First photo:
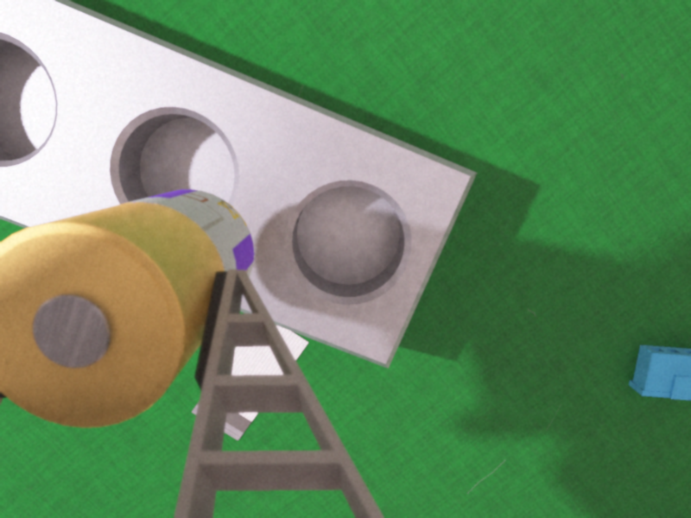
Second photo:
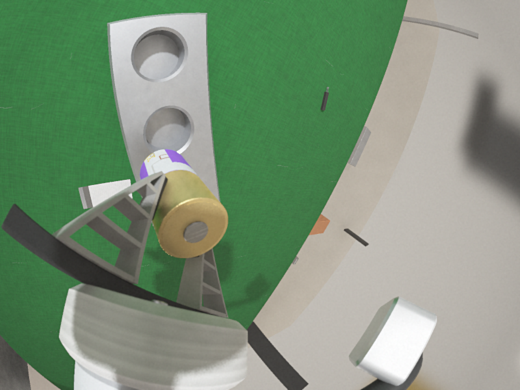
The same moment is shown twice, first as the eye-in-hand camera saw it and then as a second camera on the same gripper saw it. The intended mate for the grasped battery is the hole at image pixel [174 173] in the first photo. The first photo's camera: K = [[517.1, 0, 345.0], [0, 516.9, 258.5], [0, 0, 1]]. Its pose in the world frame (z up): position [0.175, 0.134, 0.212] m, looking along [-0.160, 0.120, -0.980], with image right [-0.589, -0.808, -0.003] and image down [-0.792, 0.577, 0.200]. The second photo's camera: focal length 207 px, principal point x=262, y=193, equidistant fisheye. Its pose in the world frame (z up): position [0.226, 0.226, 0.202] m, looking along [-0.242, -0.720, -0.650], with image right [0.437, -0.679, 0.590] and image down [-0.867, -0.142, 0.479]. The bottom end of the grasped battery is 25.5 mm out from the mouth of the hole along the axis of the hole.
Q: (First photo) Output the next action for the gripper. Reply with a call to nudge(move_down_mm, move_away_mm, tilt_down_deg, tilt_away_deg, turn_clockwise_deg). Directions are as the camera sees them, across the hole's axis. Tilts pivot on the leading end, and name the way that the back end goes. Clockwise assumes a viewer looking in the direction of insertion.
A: nudge(-22.2, 5.1, 0, 0, 0)
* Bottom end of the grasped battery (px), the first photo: x=192, y=251
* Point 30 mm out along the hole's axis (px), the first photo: x=135, y=178
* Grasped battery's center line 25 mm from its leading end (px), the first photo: x=159, y=273
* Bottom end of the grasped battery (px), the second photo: x=163, y=173
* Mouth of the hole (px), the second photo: x=169, y=132
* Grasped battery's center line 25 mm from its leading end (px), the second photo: x=173, y=191
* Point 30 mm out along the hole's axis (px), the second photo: x=179, y=143
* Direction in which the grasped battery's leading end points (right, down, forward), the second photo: [-0.58, -0.48, 0.65]
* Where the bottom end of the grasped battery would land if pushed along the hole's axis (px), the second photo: x=157, y=159
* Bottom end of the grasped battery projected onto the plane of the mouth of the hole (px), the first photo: x=216, y=236
